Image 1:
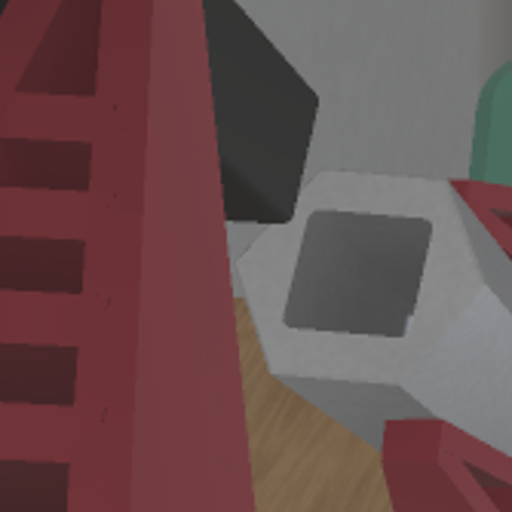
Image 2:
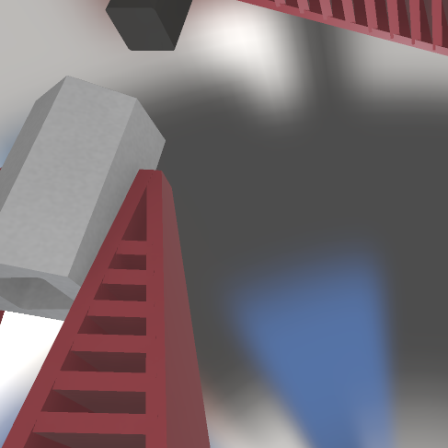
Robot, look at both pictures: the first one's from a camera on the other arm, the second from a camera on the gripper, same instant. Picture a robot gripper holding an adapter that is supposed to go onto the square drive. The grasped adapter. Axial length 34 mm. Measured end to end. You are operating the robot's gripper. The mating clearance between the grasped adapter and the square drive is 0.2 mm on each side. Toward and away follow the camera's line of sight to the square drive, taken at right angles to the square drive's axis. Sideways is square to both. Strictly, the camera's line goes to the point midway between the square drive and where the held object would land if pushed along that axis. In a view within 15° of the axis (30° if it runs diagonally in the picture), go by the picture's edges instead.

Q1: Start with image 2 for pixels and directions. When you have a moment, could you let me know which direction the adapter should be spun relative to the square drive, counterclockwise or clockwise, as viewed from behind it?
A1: Clockwise

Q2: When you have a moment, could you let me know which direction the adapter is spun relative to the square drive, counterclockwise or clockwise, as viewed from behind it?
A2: Counterclockwise
